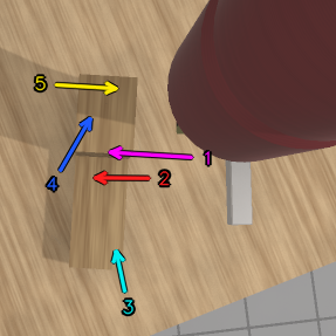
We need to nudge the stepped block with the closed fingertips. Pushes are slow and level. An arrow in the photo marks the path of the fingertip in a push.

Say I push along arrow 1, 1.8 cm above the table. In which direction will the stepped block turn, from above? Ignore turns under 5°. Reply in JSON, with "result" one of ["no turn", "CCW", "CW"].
{"result": "no turn"}
